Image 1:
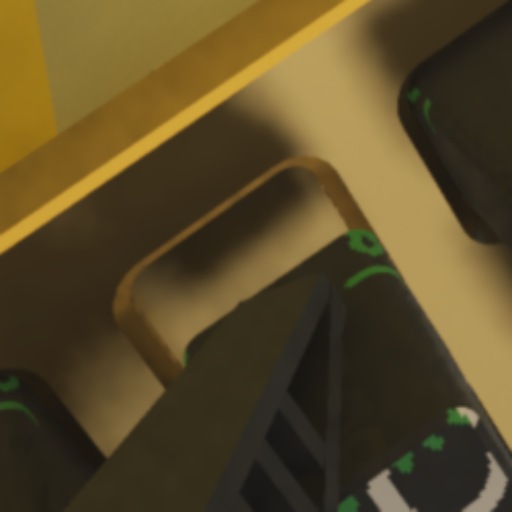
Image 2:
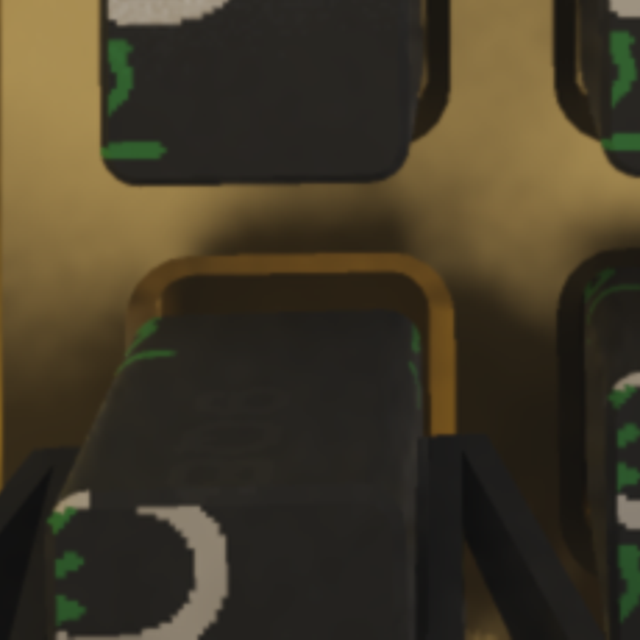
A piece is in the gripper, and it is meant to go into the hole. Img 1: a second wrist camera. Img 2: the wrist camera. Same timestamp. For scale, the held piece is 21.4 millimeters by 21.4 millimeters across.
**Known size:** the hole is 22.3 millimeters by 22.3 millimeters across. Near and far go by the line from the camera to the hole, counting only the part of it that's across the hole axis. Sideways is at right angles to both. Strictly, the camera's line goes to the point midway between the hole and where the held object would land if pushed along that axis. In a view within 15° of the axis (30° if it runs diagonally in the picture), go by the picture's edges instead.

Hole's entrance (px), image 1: (268, 301)
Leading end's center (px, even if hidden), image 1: (319, 353)
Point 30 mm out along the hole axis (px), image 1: (367, 474)
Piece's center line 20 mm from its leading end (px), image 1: (378, 487)
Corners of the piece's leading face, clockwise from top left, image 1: (181, 347), (359, 224), (446, 359), (281, 479)
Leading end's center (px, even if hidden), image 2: (279, 452)
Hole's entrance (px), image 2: (290, 421)
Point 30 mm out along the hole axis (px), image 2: (246, 581)
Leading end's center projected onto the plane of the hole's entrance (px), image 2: (294, 398)
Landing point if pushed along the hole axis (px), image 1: (283, 293)
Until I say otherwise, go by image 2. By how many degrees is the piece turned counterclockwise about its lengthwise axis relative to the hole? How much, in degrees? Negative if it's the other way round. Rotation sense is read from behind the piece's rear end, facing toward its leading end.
1
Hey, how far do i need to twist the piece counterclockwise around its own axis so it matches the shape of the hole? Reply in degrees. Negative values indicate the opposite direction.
-1
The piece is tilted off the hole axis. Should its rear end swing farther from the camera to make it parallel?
No
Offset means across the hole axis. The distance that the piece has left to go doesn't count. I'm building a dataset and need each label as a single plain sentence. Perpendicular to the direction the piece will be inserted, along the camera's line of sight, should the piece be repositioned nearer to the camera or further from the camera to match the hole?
It should be repositioned further from the camera.
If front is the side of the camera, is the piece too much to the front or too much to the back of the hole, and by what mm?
Too much to the front, 1.8 mm.
